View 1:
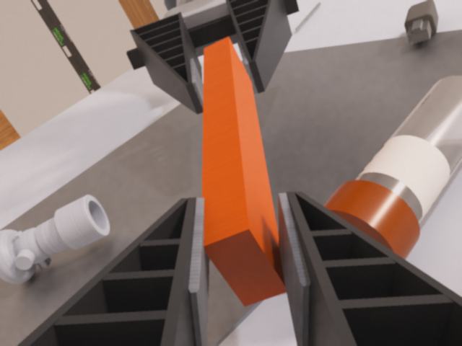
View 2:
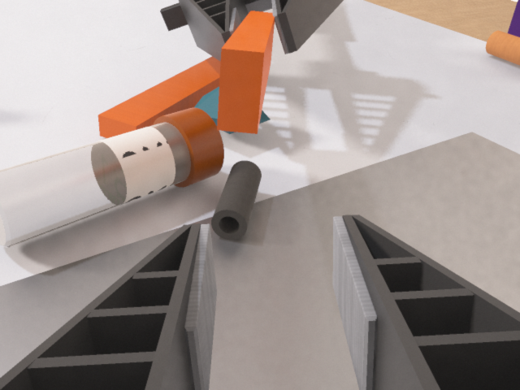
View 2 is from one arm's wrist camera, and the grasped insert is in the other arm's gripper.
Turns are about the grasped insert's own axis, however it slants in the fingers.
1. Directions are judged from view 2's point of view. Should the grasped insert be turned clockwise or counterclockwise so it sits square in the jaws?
Counterclockwise
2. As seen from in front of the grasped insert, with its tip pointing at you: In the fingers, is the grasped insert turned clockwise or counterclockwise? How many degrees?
23° clockwise
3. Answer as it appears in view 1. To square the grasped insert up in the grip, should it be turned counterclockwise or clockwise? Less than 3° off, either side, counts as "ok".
Clockwise
